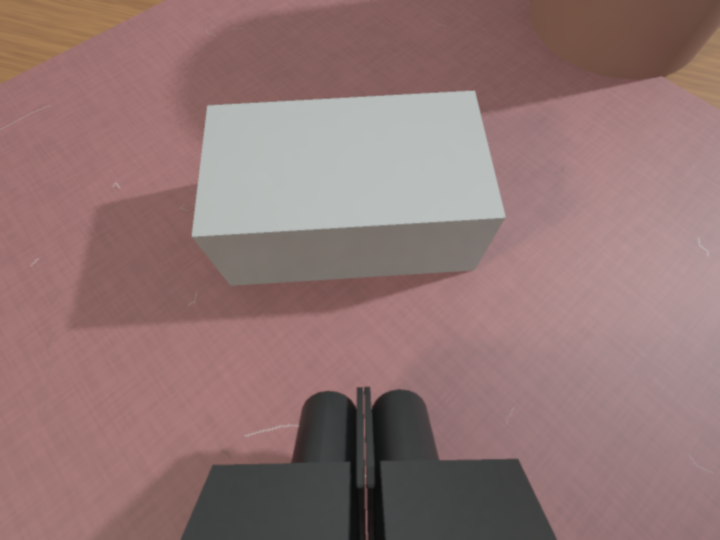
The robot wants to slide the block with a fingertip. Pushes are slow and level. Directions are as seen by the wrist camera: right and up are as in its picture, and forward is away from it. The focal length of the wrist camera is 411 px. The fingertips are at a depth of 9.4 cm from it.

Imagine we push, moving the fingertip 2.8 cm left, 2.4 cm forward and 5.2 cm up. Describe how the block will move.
It slides, and turns clockwise by about 25° (seen from above).
